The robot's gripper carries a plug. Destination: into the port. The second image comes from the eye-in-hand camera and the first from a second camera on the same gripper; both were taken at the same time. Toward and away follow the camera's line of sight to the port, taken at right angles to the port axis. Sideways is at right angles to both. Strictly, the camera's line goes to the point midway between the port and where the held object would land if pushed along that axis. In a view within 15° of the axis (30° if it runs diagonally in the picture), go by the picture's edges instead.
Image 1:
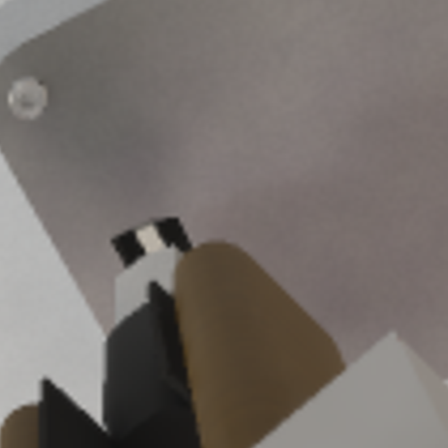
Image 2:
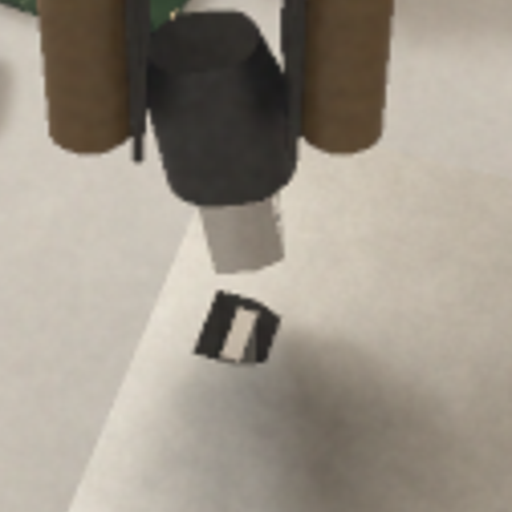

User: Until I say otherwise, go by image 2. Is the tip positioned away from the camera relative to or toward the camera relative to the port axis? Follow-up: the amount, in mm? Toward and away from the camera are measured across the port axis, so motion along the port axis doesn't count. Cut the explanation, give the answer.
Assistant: away, 3.4 mm
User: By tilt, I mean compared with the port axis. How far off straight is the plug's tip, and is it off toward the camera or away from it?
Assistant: 6°, toward the camera
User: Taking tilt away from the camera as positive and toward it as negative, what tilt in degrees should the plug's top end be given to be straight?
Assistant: -6°
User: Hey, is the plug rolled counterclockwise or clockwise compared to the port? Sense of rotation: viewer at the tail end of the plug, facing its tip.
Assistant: counterclockwise
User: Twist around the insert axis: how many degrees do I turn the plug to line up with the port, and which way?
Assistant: 18°, clockwise
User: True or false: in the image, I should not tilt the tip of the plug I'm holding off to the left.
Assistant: False
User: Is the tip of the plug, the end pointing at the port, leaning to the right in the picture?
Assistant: Yes
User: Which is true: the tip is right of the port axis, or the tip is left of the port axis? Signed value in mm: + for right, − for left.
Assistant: 1.2
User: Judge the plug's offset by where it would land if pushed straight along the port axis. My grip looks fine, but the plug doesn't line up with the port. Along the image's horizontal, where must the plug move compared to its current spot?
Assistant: To the left of it.
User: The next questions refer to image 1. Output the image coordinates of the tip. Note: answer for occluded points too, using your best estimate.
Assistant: (165, 280)
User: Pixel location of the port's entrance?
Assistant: (156, 252)
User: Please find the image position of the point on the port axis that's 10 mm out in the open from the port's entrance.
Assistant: (174, 296)
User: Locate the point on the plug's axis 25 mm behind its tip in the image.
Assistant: (171, 420)
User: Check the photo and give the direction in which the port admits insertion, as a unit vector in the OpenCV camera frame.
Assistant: [-0.15, -0.56, 0.82]
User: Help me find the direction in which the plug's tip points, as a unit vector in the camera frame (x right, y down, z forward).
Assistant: [0.03, -0.59, 0.81]
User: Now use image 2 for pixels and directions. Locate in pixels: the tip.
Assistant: (250, 243)
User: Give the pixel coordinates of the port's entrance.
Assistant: (239, 330)
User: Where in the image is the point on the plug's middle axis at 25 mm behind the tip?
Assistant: (211, 75)
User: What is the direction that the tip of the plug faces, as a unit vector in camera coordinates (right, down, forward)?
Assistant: [0.16, 0.73, 0.66]
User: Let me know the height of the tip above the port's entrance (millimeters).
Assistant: 12.0 mm
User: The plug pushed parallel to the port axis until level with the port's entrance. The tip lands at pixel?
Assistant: (249, 304)
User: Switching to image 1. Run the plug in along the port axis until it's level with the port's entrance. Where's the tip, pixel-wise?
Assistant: (144, 228)
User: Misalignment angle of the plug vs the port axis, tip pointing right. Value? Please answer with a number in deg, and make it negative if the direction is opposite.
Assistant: 10
